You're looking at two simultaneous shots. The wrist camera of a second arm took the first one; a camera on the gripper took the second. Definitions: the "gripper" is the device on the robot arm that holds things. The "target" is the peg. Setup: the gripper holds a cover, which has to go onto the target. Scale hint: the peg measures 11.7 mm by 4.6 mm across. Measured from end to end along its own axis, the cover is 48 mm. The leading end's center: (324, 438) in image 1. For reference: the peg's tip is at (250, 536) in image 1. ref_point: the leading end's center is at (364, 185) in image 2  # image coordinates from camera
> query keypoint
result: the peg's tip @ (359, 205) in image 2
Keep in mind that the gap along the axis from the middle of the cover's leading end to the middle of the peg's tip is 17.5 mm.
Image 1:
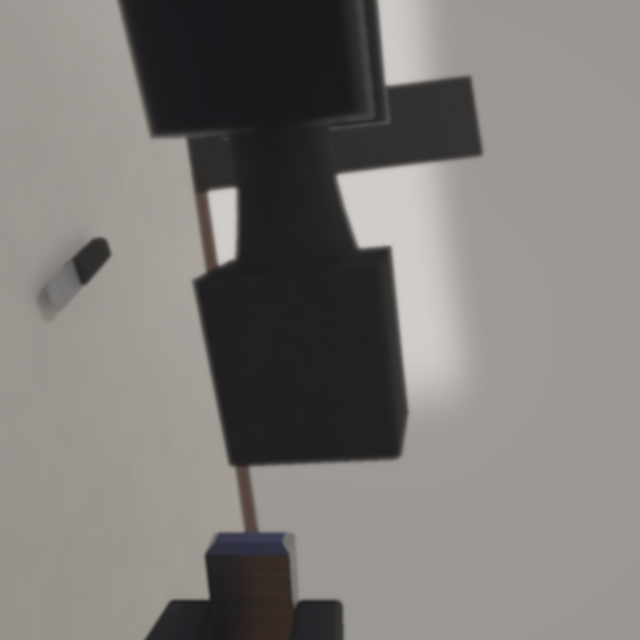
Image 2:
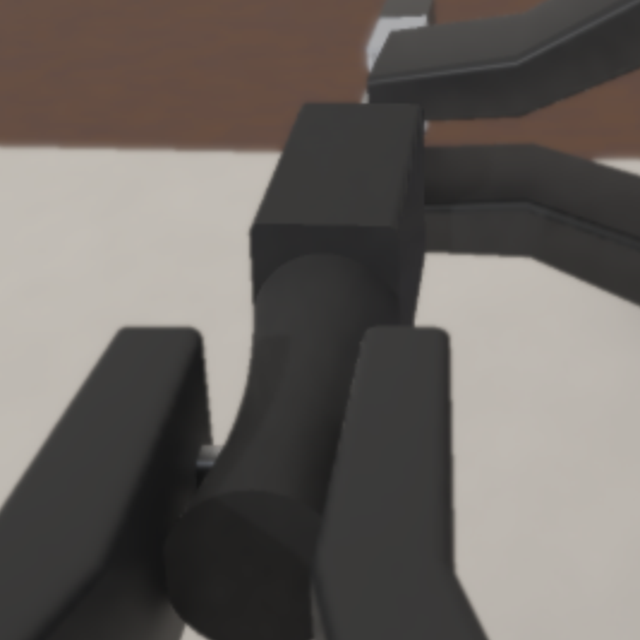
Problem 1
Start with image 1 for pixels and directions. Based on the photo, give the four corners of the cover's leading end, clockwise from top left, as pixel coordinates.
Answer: (260, 419), (409, 410), (401, 461), (226, 469)
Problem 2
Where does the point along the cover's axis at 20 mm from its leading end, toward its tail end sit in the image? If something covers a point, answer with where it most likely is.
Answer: (301, 280)
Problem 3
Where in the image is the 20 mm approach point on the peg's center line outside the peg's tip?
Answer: (238, 404)
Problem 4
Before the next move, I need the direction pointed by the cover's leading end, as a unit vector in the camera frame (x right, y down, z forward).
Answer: [0.10, 0.95, 0.29]
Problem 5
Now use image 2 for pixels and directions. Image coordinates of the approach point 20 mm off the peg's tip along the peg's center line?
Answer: (330, 295)
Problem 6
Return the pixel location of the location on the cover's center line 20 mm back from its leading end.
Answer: (330, 306)
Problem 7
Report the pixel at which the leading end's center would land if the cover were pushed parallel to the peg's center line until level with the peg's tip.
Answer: (385, 118)
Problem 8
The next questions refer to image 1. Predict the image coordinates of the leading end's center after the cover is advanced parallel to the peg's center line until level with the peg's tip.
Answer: (329, 556)
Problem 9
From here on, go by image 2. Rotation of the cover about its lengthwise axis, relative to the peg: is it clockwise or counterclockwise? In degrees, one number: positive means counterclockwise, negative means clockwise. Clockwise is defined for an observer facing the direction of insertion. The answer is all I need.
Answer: -5
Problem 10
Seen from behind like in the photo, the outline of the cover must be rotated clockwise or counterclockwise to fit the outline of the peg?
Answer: counterclockwise
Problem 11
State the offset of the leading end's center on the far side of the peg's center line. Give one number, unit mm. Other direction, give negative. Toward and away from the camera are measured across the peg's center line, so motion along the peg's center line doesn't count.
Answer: -12
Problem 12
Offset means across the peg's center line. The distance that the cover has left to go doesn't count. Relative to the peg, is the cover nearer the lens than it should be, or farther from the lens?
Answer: Nearer
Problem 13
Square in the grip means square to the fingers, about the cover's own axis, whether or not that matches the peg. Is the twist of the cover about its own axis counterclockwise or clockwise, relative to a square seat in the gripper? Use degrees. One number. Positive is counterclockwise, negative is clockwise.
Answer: -1
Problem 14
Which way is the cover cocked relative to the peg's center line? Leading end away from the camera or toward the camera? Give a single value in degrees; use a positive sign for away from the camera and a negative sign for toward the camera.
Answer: -5
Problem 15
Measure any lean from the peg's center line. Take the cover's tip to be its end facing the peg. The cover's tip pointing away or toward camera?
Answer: toward
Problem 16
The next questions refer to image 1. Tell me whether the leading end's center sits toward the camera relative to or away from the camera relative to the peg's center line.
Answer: toward
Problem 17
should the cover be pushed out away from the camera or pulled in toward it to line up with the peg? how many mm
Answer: pushed out away from the camera, 6 mm
